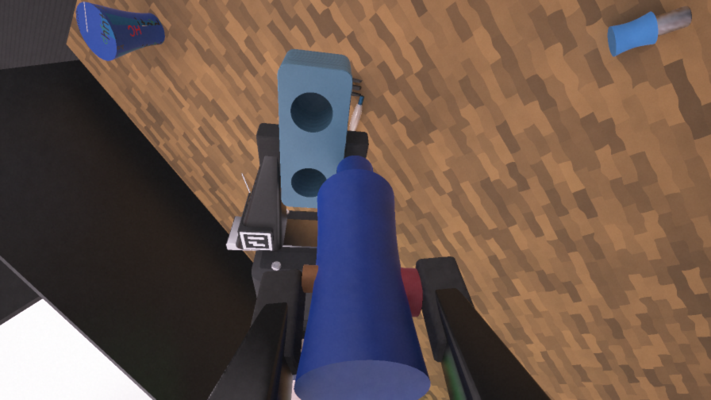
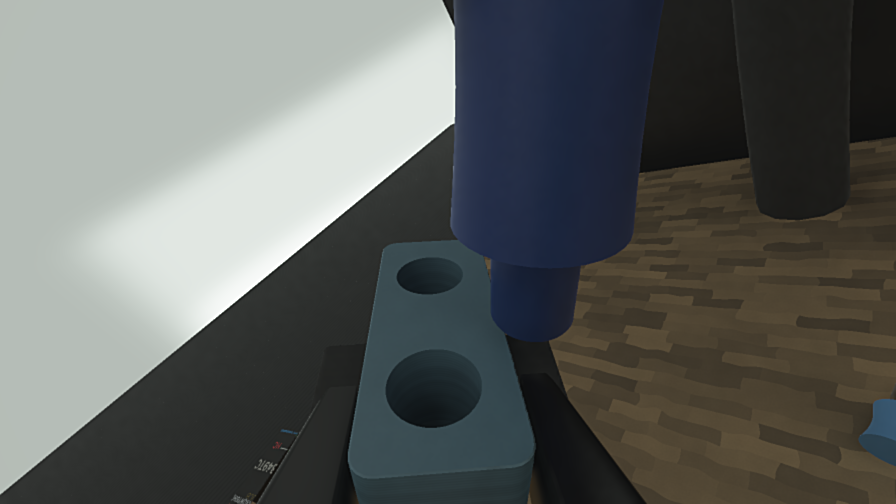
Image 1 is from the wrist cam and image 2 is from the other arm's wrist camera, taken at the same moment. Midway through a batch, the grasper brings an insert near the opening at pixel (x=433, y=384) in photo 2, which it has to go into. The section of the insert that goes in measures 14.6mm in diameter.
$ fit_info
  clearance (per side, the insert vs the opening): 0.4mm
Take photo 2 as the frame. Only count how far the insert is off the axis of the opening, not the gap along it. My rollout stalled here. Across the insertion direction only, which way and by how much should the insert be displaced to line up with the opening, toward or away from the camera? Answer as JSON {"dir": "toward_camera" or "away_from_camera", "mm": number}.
{"dir": "toward_camera", "mm": 13.7}

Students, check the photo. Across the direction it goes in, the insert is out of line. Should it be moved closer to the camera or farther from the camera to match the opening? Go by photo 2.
Closer
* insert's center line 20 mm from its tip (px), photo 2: (538, 214)
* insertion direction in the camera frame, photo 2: [0.02, 0.87, 0.49]
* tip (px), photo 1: (354, 170)

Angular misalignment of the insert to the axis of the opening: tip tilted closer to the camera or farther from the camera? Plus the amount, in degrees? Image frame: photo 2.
1.4° farther
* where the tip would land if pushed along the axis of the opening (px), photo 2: (529, 330)
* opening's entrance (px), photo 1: (309, 183)
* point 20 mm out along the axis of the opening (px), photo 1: (305, 214)
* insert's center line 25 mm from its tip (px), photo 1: (356, 212)
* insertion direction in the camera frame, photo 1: [-0.06, -0.61, 0.79]
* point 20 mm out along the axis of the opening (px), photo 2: (427, 280)
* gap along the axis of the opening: 4.0 mm
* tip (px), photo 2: (530, 314)
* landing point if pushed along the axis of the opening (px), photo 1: (354, 164)
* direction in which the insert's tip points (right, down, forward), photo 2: [0.05, 0.86, 0.51]

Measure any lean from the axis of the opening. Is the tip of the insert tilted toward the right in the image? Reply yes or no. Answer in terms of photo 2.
yes

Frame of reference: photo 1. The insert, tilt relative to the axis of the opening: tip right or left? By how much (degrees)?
1.9° right

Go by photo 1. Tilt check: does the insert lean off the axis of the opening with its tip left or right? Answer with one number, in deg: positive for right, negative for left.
+1.9
